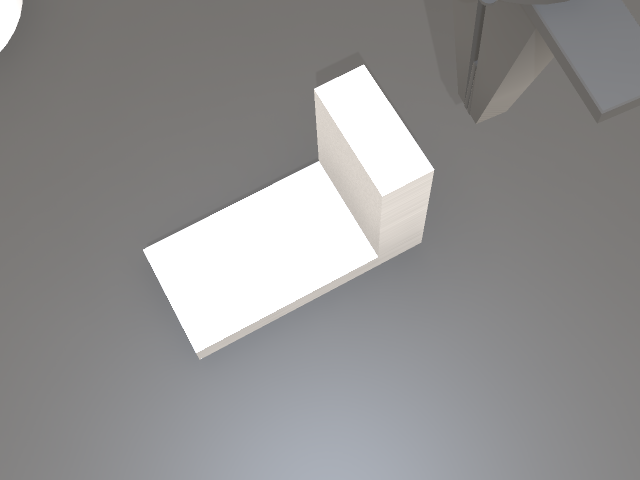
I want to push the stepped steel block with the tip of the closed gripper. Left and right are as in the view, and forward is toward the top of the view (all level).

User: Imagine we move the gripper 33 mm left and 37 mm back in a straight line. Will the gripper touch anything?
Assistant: Yes.
